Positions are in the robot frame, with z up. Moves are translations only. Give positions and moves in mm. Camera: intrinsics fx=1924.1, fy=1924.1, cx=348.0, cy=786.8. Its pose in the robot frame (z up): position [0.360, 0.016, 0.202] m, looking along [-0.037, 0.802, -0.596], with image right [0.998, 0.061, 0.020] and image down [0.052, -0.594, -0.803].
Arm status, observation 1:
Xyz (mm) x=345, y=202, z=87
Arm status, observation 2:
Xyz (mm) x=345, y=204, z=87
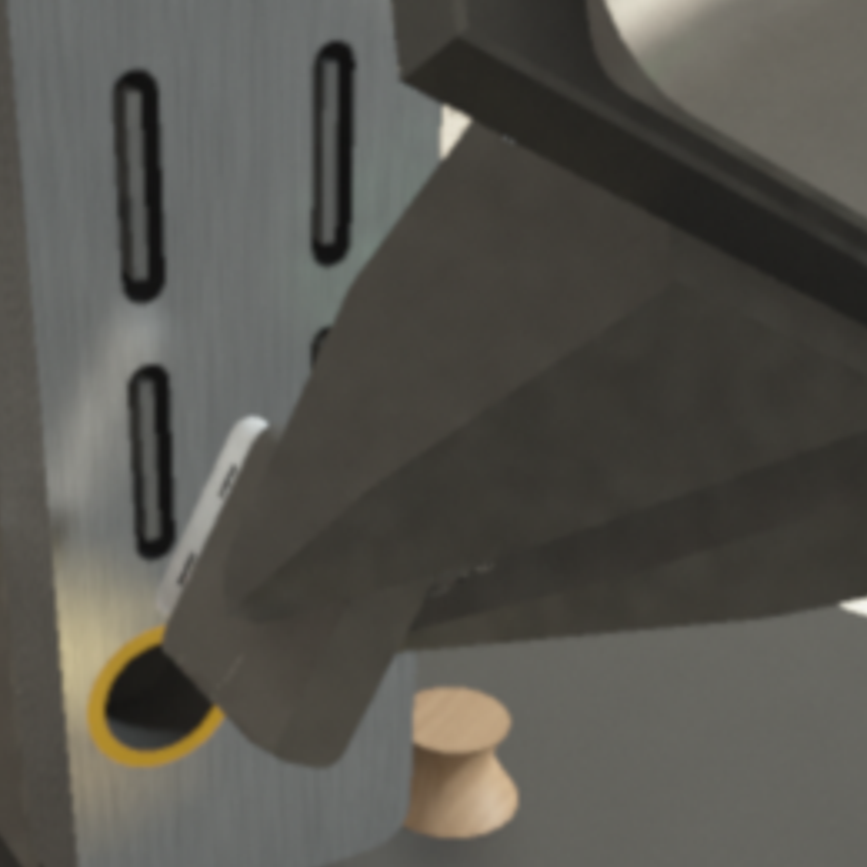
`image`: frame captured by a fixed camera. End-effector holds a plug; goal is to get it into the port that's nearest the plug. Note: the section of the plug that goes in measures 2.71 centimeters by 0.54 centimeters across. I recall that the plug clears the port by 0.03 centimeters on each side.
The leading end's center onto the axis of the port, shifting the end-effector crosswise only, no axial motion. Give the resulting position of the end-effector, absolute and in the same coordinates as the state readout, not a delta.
x=344, y=203, z=88

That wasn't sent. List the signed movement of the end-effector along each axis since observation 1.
x=0, y=2, z=0
